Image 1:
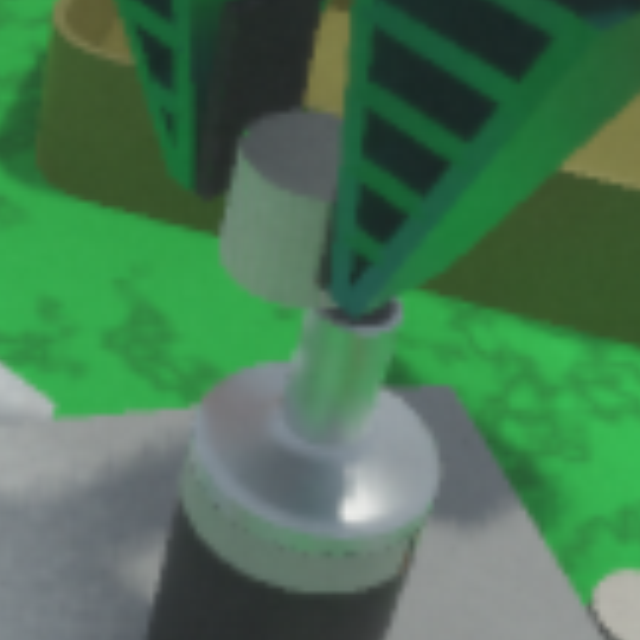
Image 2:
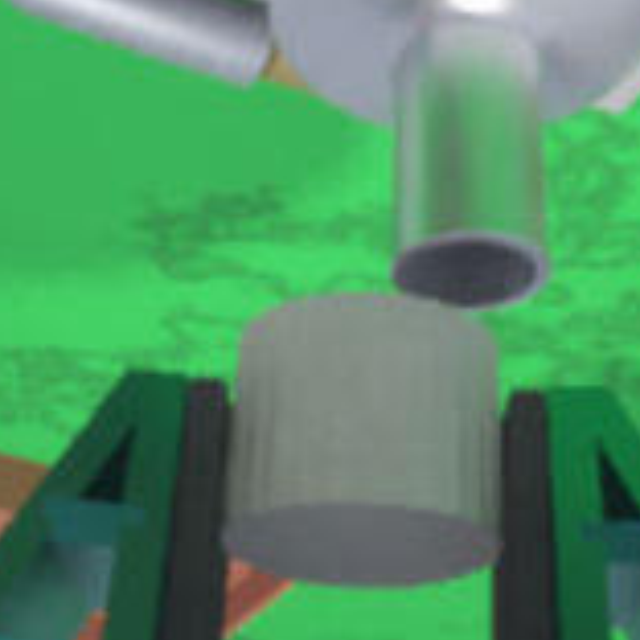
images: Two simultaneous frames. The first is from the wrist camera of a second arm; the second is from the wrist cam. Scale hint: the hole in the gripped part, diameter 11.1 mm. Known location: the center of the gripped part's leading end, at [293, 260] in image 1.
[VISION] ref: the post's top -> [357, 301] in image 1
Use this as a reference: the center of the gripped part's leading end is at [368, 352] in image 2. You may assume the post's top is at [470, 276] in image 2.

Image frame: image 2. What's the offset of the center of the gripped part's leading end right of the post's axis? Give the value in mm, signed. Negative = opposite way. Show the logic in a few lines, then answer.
Leading end at [368, 352], post at [470, 276]
Gap along the axis ≈ 3.5 mm
Pushed straight on, it lands at [370, 307]
Its miss has a component of 99.6 px left
Scale that way ≈ 15.17 px/mm
Offset = 99.6 / 15.17 = 6.6 mm
Final answer: -6.6
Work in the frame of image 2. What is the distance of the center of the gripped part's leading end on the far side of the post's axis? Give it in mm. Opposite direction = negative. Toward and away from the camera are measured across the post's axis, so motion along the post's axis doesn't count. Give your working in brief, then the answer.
Image 2: leading end at [368, 352], post at [470, 276]
Image 1: leading end at [293, 260], post at [357, 301]
Let g be the gap along the axis, d the offset away from image 2's camera, and s the offset to the right in image 2
s ≈ -6.6 mm
In image 2 it looks 5.2 mm out along the axis: 0.86 g + 0.51 d + 0.02 s = 5.2
In image 1 it looks 2.6 mm out along the axis: 0.79 g - 0.52 d - 0.32 s = 2.6
Solving: g = 3.6 mm, d = 4.5 mm
Final answer: 4.5
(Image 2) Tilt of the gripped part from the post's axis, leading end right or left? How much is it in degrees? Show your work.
Leading end at [368, 352]
10 mm back along its center line: [363, 486]
If it were straight, that would be at [363, 486]
The difference has a component of 0.0 px left
At about 16.24 px/mm, that's 0.0 / 16.24 = 0.0 mm
Its back end leans asin(0.0 / 10) = 0° that way
Final answer: 0 degrees
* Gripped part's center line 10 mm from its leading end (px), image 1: [311, 188]
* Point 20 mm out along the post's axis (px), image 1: [398, 156]
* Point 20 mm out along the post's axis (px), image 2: [473, 557]
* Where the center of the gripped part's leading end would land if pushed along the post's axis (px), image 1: [287, 284]
